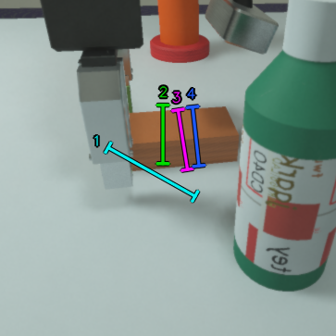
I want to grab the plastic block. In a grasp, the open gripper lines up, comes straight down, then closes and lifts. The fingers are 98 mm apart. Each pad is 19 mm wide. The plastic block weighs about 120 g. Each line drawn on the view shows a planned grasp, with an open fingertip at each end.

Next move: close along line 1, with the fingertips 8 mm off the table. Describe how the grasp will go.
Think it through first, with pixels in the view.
Open fingertips: (108, 147) and (195, 196)
Way in: clear.
The fingers overlap it by 19 mm from their tips.
They meet a corner or a slope.
That's too steep for friction to hold.
Answer: It slips out as the fingers close.
